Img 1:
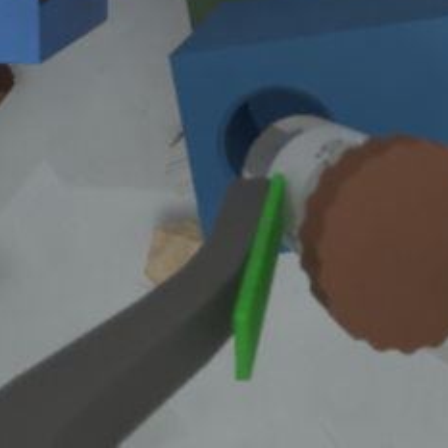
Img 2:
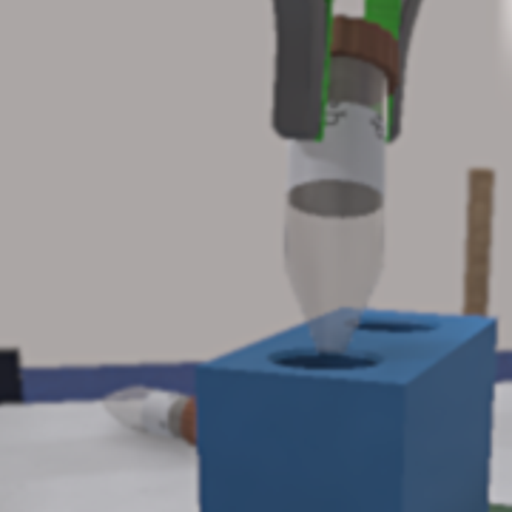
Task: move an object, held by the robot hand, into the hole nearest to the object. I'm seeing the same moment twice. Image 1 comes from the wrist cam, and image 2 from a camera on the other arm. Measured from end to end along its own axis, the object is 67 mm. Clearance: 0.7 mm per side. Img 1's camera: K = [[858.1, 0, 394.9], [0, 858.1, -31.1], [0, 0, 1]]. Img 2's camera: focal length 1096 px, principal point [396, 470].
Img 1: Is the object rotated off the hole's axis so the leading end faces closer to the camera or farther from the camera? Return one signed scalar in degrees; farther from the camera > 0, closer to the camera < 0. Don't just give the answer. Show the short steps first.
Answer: Leading end at [273, 156]
50 mm back along its center line: [366, 215]
If it were straight, that would be at [224, 292]
The difference has a component of 101.6 px closer to the camera
At about 6.79 px/mm, that's 101.6 / 6.79 = 15.0 mm
Its tail end leans asin(15.0 / 50) = 17° that way, so its leading end points farther from the camera
Final answer: 17

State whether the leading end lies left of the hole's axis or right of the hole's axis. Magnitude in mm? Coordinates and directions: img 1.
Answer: left, 0.4 mm

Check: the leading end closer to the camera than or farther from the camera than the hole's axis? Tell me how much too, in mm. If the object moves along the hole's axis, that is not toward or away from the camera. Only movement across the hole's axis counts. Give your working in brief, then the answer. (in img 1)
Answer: Img 1: leading end at [273, 156], hole at [279, 146]
Img 2: leading end at [330, 353], hole at [326, 358]
Let g be the gap along the axis, d the offset away from img 1's camera, and s the offset to the right in img 1
s ≈ -0.4 mm
In img 1 it looks 2.2 mm out along the axis: 0.37 g + 0.93 d = 2.2
In img 2 it looks 0.9 mm out along the axis: 0.98 g - 0.14 d + 0.13 s = 0.9
Solving: g = 1.2 mm, d = 1.9 mm
Final answer: farther, 1.9 mm
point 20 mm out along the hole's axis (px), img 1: [264, 188]
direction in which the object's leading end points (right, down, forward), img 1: [-0.39, 0.04, 0.92]
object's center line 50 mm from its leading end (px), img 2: [337, 123]
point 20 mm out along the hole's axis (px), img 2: [326, 259]
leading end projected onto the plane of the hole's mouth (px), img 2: [330, 359]
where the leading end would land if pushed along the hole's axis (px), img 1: [273, 154]
